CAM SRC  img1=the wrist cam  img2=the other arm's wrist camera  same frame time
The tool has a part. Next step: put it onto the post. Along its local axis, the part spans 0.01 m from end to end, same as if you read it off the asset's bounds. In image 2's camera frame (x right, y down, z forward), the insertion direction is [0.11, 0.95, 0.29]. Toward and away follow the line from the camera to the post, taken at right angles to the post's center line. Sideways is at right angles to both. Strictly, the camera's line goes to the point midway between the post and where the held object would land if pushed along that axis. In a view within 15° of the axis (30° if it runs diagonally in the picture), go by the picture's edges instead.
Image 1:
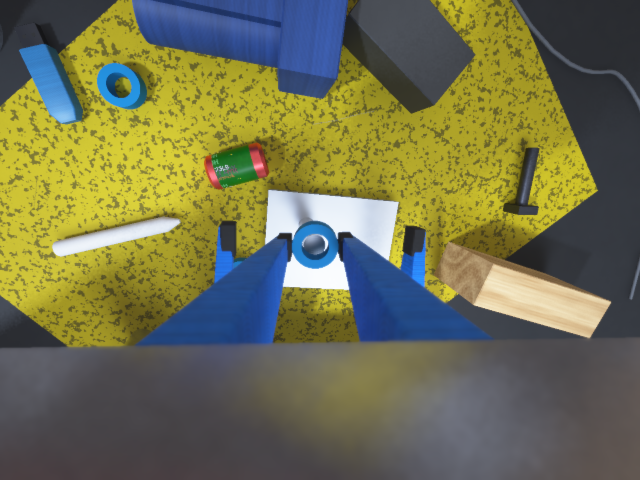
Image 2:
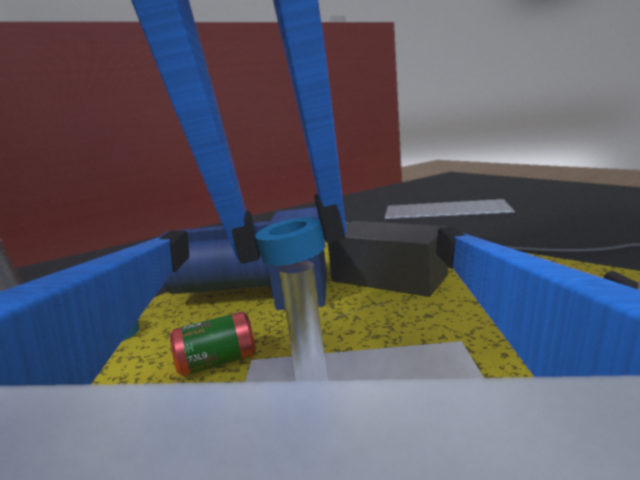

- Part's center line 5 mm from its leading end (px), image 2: (290, 240)
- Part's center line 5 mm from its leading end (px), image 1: (315, 244)

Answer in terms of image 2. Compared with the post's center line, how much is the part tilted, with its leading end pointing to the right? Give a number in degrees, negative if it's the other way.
6.2

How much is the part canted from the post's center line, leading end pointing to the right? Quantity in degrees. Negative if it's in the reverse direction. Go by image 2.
6.2
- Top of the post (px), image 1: (314, 245)
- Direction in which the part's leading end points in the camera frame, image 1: [-0.02, -0.27, 0.96]

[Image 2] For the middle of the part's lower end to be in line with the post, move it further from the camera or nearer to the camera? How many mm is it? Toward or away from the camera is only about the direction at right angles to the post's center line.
Nearer, 3.3 mm
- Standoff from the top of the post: 4.6 mm
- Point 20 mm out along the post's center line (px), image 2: (289, 214)
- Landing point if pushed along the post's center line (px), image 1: (314, 239)
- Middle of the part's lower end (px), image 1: (315, 242)
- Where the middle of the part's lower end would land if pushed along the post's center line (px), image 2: (295, 263)
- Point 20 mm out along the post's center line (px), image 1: (318, 256)

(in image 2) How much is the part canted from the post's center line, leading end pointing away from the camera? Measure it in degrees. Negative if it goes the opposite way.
0.3
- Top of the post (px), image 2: (296, 266)
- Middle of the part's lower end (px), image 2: (294, 252)
